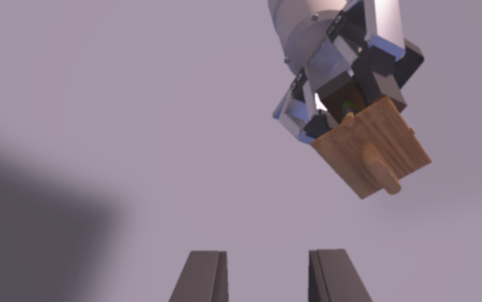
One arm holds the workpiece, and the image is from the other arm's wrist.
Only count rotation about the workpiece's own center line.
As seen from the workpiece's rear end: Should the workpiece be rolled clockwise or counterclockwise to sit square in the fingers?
Clockwise
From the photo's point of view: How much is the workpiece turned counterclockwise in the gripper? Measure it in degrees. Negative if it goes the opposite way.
-24
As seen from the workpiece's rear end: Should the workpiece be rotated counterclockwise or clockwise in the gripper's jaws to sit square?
Clockwise
